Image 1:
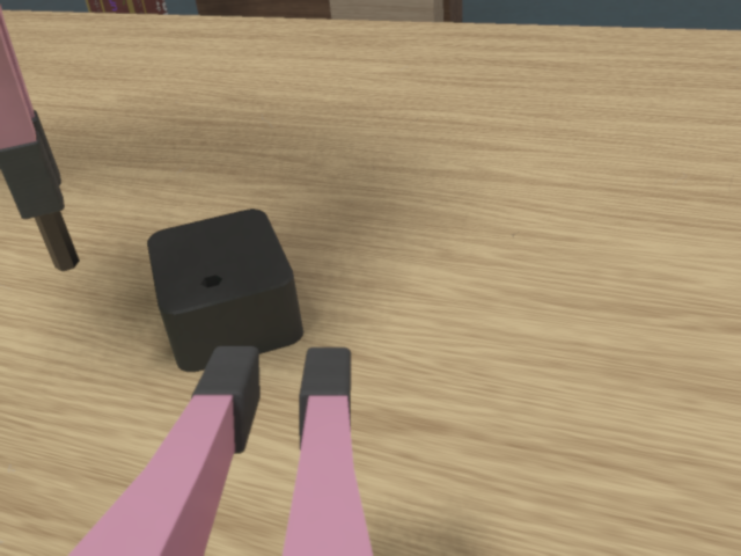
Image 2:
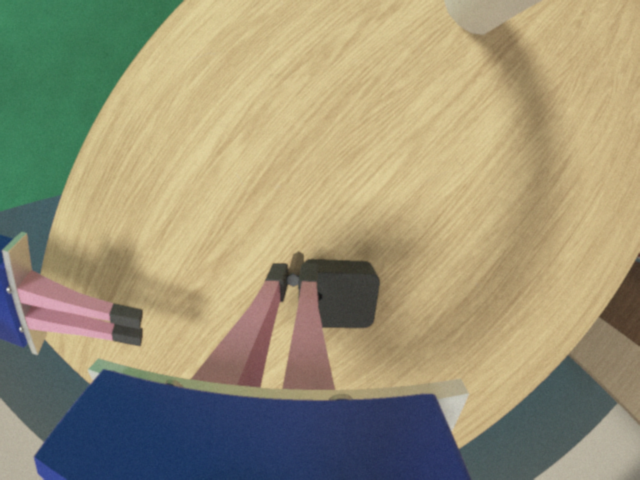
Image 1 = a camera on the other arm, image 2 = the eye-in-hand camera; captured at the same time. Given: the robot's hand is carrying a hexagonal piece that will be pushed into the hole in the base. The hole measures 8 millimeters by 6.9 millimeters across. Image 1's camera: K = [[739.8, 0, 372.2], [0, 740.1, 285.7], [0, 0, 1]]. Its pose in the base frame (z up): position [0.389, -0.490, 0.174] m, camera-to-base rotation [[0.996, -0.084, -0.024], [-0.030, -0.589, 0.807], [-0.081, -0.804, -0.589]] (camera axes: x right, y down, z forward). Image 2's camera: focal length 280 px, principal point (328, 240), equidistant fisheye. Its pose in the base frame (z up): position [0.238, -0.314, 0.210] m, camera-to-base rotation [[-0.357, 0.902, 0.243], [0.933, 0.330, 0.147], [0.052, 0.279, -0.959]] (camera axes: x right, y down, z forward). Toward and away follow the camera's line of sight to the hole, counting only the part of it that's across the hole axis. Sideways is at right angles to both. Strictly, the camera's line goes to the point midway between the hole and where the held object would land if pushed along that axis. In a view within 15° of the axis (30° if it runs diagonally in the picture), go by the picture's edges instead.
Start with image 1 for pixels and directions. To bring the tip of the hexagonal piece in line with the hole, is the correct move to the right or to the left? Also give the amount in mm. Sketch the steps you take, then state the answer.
Tip at (68, 265), hole at (211, 281)
Gap along the axis ≈ 27.6 mm
Pushed straight in, it lands at (95, 335)
Its miss has a component of 126.9 px to the left
Scale that way ≈ 3.08 px/mm
Offset = 126.9 / 3.08 = 41.2 mm
Answer: 41.2 mm right

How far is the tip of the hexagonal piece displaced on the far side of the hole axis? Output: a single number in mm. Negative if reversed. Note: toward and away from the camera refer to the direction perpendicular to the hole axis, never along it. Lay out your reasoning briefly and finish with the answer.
Image 1: tip at (68, 265), hole at (211, 281)
Image 2: tip at (298, 256), hole at (317, 296)
Let g be the gap along the axis, d the offset away from image 1's camera, and s the offset to the right in image 1
s ≈ -41.2 mm
In image 1 it looks 15.1 mm out along the axis: 0.83 g + 0.55 d + 0.05 s = 15.1
In image 2 it looks -10.4 mm across the axis (right is positive): 1.0 d = -10.4
Solving: g = 27.6 mm, d = -10.4 mm
Answer: -10.4

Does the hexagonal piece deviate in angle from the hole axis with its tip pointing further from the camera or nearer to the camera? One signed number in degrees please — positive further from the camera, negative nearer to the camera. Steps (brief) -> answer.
Tip at (68, 265)
10 mm back along its center line: (56, 238)
If it were straight, that would be at (57, 237)
The difference has a component of 0.5 px nearer to the camera
At about 1.61 px/mm, that's 0.5 / 1.61 = 0.3 mm
Its back end leans asin(0.3 / 10) = 2° that way, so its tip points further from the camera
Answer: 2
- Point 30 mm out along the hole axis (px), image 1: (192, 207)
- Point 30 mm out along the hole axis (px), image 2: (318, 318)
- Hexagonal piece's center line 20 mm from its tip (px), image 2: (295, 269)
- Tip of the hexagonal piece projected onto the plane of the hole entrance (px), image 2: (300, 243)

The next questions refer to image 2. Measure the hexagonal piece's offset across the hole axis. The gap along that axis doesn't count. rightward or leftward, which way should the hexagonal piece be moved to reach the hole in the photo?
rightward
